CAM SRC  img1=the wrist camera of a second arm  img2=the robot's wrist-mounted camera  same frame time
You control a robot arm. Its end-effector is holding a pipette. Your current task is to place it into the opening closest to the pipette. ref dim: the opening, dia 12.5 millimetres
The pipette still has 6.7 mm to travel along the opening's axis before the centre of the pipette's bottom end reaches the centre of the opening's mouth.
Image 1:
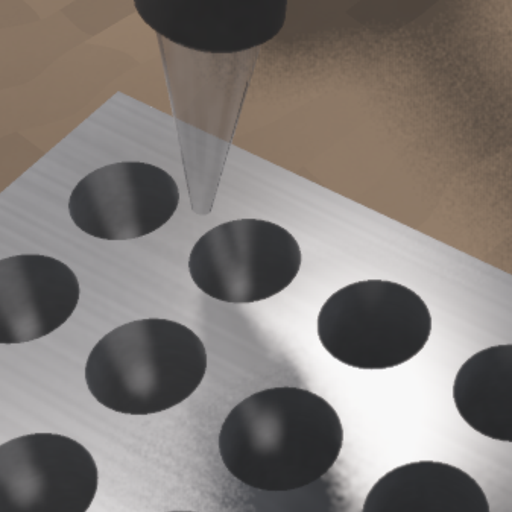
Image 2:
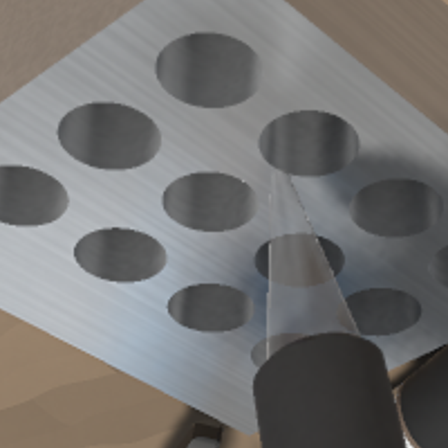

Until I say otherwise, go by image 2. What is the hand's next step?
Tilt the pipette's rear end 11° left, pivoting on its leading end. Shift the pipette 3.4 mm right and 2.4 mm to the far side. Then push it straight in.
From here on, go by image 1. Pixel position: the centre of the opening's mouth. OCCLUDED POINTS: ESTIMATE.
[245, 259]
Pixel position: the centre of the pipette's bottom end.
[201, 208]
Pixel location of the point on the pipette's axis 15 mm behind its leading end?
[206, 96]
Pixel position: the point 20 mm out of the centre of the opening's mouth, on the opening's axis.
[218, 124]
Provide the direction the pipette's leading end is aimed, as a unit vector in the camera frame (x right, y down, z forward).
[-0.23, 0.59, 0.77]
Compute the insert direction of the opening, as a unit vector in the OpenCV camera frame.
[-0.05, 0.56, 0.83]
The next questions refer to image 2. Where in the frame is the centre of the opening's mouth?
[309, 144]
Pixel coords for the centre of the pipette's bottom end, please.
[279, 175]
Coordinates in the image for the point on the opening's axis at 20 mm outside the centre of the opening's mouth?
[306, 286]
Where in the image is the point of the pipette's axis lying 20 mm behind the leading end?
[309, 325]
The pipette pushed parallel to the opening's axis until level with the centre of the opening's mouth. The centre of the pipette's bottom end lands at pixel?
[281, 131]
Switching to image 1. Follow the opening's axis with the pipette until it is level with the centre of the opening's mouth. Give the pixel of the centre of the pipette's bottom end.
[211, 250]
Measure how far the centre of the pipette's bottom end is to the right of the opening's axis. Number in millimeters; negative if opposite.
-3.4
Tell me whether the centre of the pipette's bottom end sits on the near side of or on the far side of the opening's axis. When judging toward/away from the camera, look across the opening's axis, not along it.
Far side
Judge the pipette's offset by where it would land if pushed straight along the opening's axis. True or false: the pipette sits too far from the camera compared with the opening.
True
